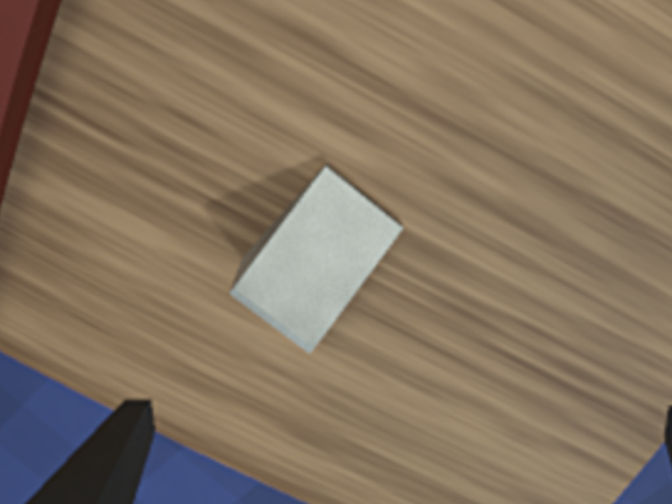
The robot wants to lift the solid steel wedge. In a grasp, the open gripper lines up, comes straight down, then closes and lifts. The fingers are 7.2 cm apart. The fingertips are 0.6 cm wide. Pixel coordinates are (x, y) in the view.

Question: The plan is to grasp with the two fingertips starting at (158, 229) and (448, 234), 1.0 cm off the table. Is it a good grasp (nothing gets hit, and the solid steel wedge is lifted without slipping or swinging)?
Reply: No.
